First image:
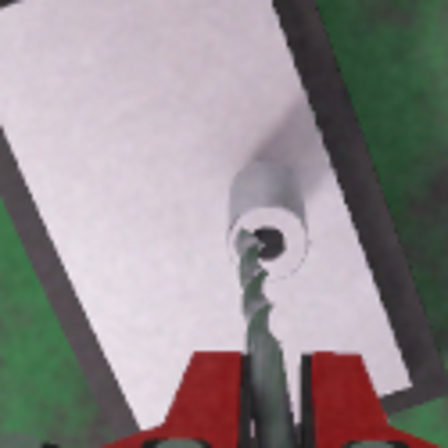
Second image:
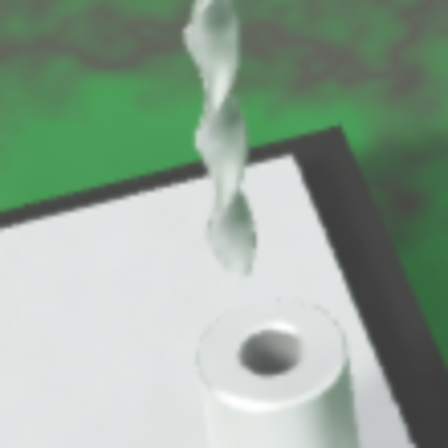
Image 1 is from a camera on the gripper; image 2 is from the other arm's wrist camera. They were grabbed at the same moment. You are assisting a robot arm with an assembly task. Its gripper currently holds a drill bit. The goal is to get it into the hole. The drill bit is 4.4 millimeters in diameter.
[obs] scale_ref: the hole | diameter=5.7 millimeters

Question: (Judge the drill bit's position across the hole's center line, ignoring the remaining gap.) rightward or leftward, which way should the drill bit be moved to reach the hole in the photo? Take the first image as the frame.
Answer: rightward
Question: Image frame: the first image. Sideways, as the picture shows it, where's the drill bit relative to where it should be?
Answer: Too far left
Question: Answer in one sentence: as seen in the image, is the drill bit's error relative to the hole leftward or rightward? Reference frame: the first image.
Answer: Its error is leftward.
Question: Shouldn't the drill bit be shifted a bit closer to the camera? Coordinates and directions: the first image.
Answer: No
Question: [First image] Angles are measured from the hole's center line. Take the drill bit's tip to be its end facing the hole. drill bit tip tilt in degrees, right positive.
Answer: -3
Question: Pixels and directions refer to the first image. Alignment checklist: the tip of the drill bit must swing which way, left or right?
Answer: right
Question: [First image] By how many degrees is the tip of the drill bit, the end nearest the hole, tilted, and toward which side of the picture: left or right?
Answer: 3° to the left
